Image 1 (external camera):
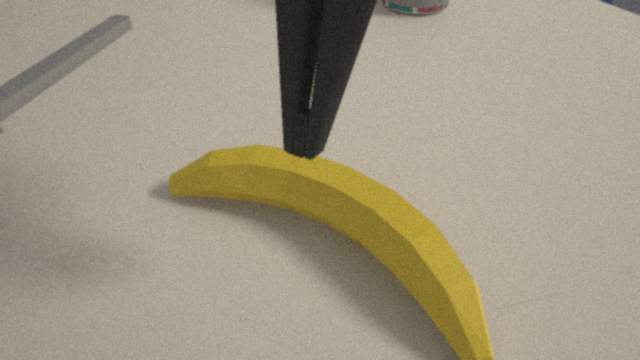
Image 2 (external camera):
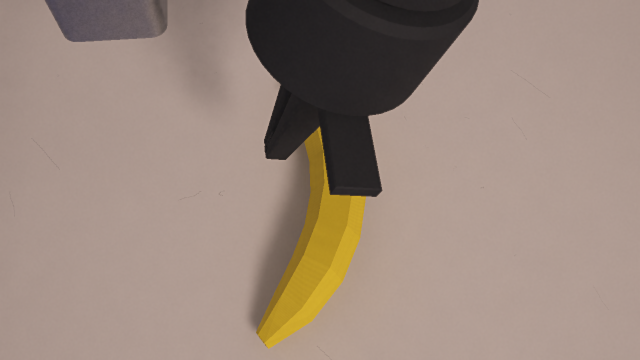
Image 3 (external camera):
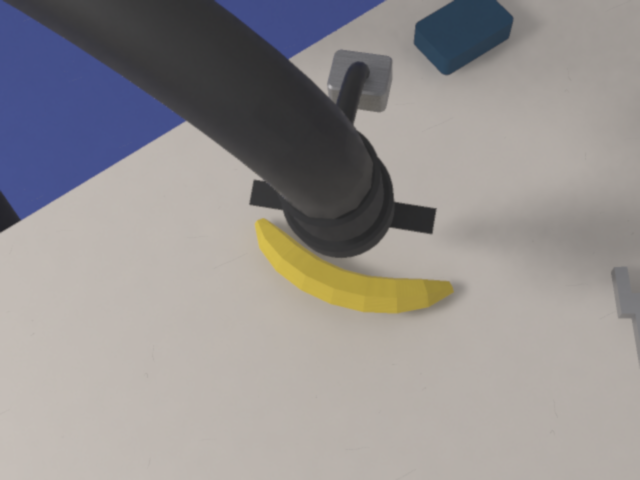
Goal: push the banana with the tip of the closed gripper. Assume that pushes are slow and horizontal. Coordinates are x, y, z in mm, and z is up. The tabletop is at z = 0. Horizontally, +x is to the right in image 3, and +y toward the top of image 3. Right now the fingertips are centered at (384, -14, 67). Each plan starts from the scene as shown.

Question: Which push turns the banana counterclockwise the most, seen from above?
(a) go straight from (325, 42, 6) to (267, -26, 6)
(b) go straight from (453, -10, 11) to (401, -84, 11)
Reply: (a)

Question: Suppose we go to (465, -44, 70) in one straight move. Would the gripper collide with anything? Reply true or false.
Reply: false
